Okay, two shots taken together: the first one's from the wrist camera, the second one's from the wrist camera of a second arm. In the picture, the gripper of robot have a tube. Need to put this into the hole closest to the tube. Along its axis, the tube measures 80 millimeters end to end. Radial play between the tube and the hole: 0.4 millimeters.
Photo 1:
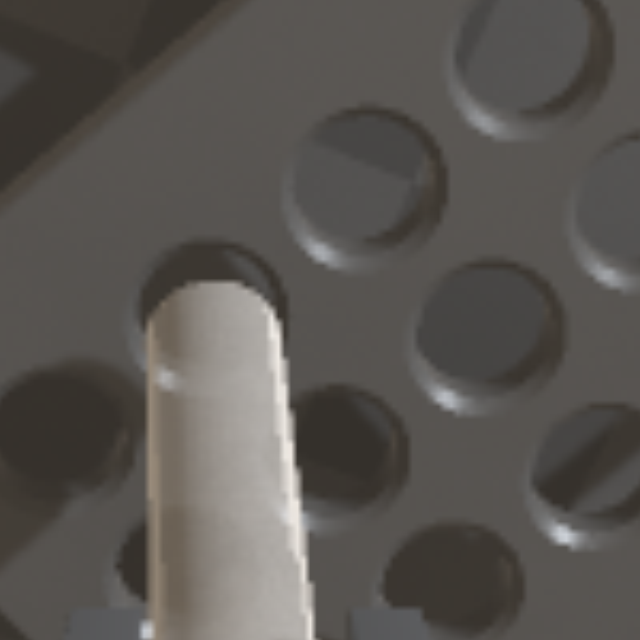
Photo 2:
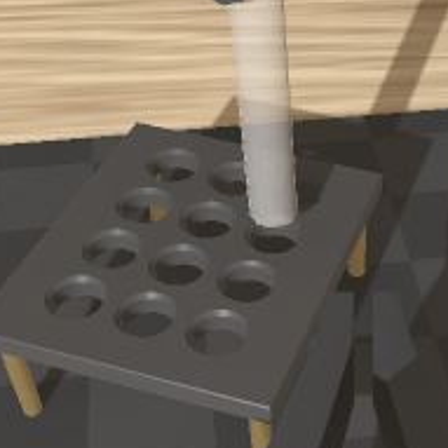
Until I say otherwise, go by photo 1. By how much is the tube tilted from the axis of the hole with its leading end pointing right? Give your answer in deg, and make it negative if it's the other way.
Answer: 3

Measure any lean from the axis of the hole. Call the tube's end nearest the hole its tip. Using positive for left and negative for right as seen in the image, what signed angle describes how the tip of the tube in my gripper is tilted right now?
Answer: -3°

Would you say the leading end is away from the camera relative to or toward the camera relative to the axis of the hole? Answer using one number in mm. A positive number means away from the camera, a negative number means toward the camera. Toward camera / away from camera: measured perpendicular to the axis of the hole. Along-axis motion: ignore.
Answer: -0.8

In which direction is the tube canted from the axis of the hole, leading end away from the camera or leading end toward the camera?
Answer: Toward

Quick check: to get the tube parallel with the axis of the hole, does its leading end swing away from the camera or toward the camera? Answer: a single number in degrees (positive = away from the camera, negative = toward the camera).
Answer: 6
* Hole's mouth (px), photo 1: [207, 319]
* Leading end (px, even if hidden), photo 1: [212, 337]
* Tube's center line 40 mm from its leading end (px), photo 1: [228, 571]
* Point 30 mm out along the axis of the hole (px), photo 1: [231, 442]
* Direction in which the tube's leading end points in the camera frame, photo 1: [-0.04, -0.60, 0.80]
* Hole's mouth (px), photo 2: [273, 234]
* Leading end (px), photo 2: [273, 215]
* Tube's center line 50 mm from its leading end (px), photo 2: [258, 28]
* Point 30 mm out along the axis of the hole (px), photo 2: [268, 140]
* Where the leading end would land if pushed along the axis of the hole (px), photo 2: [275, 236]
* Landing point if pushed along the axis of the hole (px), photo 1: [207, 310]
